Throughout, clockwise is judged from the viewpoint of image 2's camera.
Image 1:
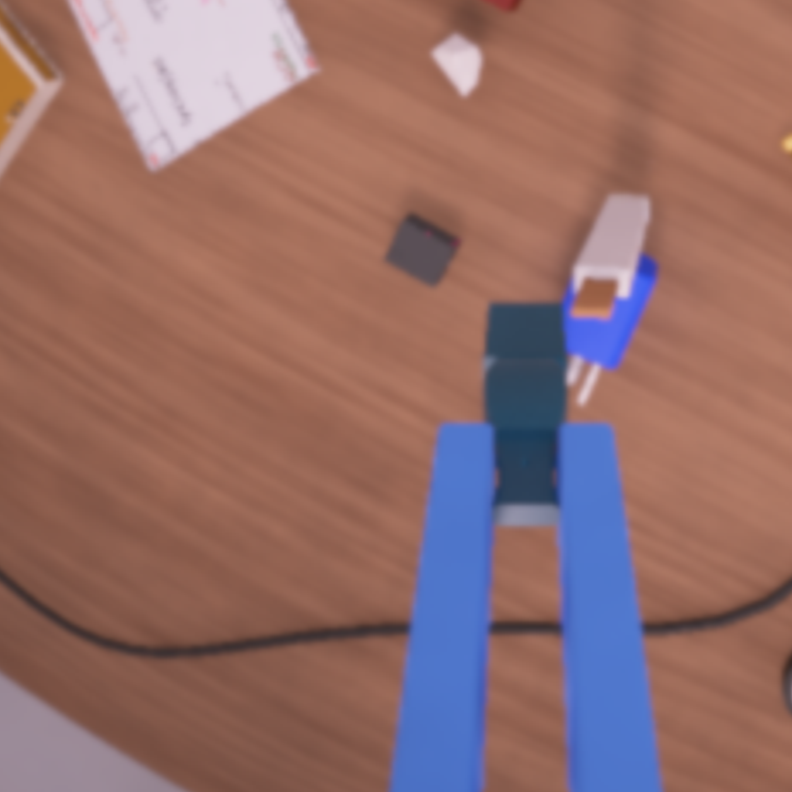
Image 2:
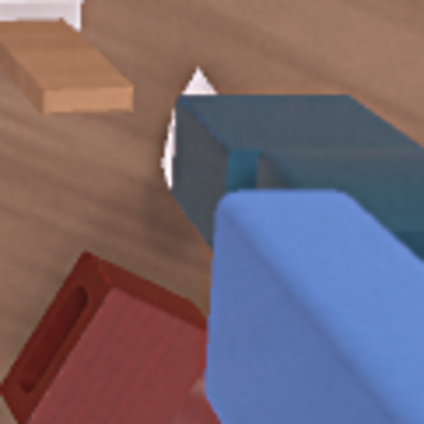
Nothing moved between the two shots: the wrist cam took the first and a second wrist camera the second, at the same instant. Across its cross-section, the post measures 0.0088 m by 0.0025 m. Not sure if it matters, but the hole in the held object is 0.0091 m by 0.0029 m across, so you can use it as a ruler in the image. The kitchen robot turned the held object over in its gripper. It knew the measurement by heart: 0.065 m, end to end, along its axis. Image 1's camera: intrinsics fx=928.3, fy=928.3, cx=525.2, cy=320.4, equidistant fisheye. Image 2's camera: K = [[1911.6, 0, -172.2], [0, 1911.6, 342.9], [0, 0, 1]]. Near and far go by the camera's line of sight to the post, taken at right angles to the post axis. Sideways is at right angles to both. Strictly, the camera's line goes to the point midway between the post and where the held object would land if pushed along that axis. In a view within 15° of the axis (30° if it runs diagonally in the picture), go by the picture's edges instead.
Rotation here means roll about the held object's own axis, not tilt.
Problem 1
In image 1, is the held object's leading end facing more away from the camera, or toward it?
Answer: Away

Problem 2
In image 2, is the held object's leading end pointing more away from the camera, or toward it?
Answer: Away
